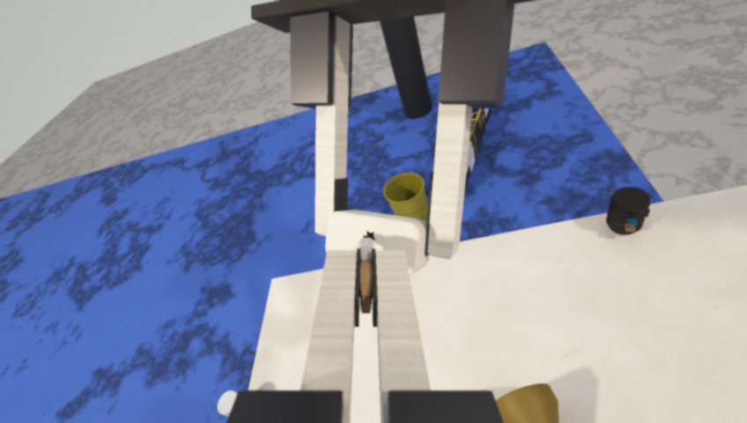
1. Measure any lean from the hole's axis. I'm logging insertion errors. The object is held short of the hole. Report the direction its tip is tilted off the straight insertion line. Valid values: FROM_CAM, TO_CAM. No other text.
FROM_CAM
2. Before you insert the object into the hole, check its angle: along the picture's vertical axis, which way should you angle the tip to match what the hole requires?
Down
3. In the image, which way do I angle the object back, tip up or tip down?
Tip down
